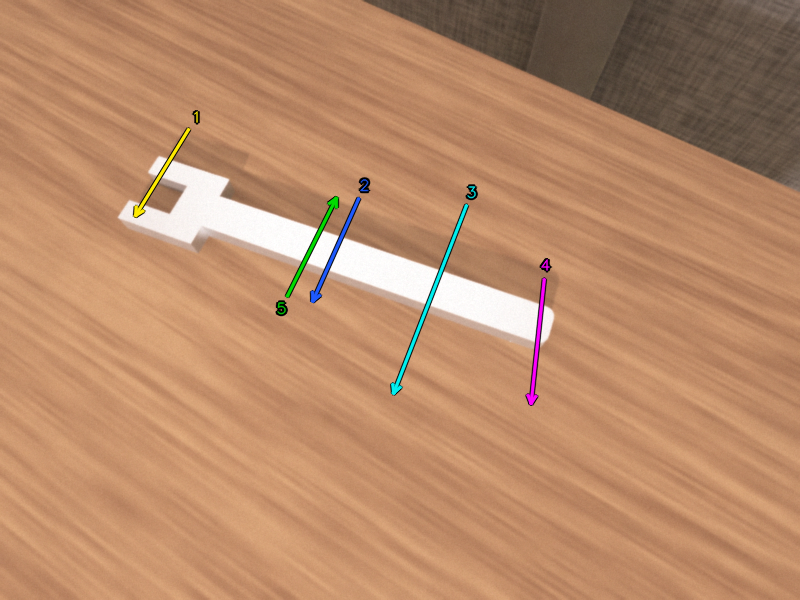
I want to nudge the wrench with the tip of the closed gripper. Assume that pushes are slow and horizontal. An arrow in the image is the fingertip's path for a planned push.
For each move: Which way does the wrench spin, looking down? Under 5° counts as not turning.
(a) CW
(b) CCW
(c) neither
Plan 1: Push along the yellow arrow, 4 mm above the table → b
